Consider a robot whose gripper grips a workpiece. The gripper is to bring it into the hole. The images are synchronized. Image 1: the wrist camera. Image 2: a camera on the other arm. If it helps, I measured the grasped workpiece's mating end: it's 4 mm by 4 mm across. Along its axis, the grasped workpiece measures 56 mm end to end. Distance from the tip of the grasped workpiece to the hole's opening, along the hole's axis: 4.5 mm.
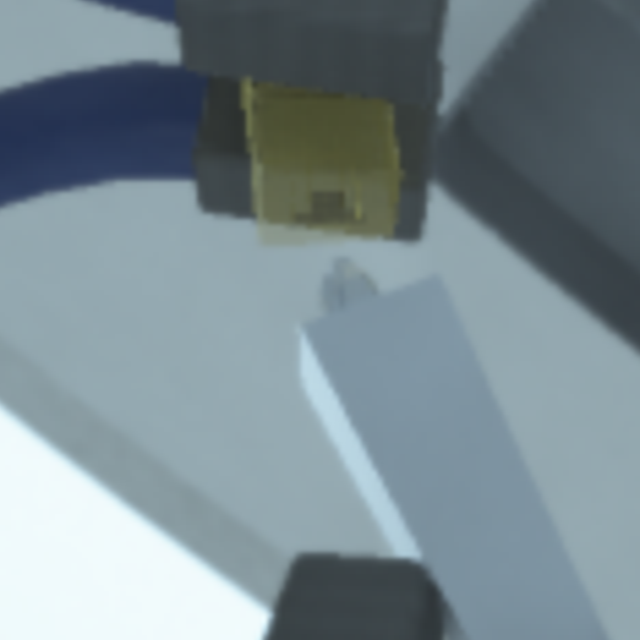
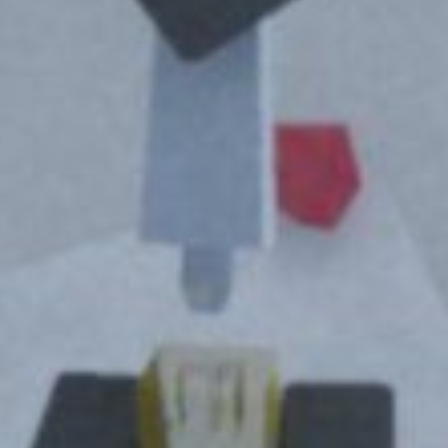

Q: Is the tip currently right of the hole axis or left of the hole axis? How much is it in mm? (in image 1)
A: 0.1 mm right
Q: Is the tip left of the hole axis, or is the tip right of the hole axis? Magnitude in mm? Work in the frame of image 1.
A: 0.1 mm right
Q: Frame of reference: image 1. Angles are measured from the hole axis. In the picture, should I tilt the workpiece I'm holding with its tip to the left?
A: No
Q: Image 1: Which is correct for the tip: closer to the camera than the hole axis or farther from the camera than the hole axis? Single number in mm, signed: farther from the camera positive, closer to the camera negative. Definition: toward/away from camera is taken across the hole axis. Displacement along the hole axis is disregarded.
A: -0.1
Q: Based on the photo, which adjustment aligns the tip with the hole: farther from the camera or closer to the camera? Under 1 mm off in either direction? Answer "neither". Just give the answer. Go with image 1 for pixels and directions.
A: neither
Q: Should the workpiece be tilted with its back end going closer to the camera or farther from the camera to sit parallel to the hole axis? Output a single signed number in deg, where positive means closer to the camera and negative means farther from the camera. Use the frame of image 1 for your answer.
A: 1
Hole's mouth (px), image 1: x=328, y=209
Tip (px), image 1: x=338, y=266
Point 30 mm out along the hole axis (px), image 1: x=393, y=631
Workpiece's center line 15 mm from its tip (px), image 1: x=433, y=457
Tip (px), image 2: x=207, y=312
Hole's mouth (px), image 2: x=209, y=367
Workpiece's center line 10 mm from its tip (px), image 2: x=210, y=180
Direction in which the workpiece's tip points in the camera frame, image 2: [-0.02, 0.98, -0.22]
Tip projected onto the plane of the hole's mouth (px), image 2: x=208, y=367
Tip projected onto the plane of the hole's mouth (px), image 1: x=330, y=208
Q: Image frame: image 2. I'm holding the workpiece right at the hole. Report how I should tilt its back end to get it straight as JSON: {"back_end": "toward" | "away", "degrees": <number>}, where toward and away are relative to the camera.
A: {"back_end": "toward", "degrees": 16}
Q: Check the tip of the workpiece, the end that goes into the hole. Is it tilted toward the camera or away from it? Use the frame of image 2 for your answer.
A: Toward the camera
